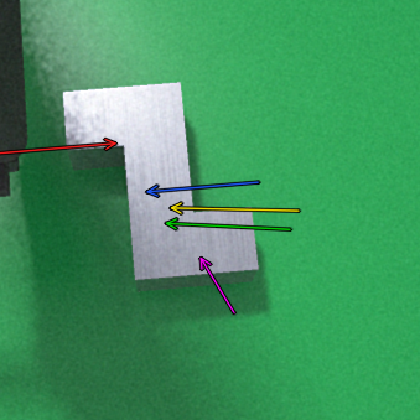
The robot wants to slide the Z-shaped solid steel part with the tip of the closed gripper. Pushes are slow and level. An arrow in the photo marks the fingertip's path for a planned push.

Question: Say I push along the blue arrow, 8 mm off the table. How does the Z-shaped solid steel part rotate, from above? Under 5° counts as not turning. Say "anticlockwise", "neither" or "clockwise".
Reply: neither
